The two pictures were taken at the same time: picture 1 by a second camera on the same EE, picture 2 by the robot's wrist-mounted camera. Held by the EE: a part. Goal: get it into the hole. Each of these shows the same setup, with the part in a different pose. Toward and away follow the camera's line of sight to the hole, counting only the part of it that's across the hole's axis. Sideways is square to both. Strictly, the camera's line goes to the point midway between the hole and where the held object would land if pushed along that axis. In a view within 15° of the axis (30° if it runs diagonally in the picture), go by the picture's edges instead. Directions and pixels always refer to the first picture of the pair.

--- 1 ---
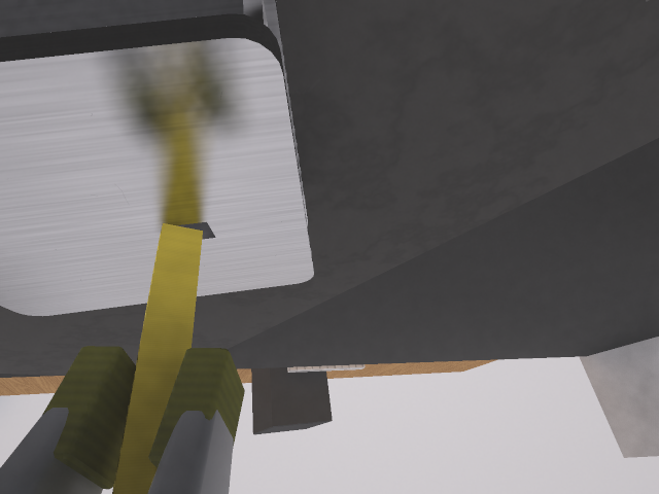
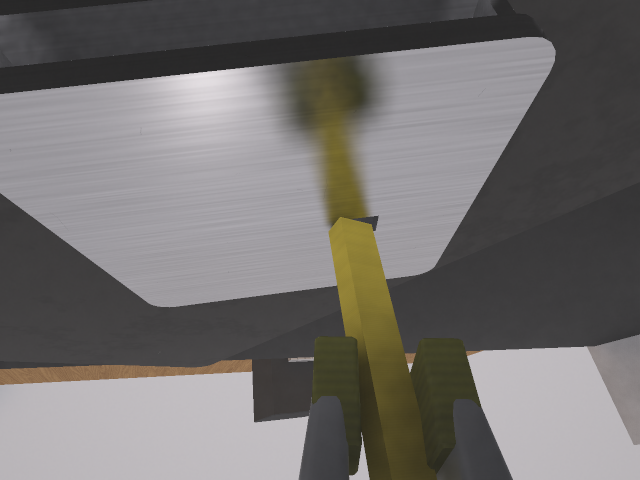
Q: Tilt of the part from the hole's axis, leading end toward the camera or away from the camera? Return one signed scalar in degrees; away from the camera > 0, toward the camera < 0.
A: 6
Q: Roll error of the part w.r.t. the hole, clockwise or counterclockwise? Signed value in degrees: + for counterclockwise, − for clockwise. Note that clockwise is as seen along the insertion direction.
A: -30
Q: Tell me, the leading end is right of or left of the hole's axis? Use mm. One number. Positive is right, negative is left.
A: -2.0
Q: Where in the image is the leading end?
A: [181, 234]
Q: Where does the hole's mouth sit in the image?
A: [190, 232]
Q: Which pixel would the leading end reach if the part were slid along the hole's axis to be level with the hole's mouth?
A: [181, 232]

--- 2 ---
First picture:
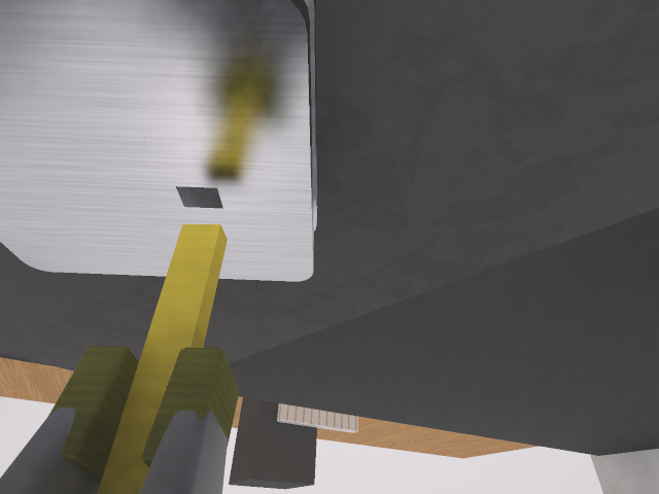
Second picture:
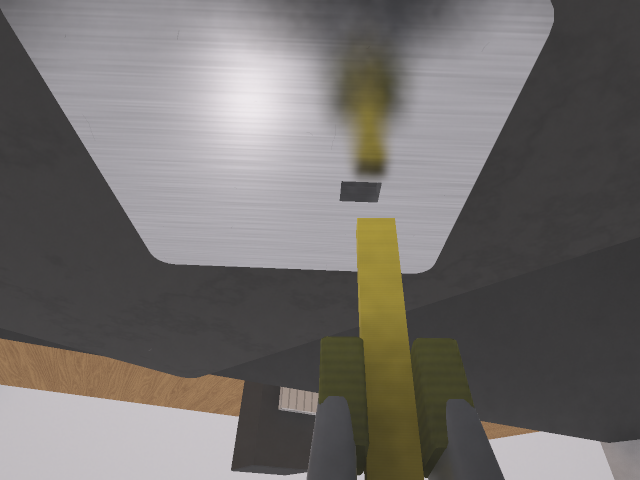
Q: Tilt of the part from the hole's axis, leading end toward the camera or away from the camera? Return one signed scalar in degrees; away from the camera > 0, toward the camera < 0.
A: -2
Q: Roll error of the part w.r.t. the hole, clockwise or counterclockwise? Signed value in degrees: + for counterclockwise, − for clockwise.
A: 3
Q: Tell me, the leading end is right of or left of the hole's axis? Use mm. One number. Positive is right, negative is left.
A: 3.5
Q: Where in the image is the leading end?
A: [205, 232]
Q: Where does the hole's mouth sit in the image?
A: [200, 197]
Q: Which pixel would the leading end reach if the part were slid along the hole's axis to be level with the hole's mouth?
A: [214, 201]
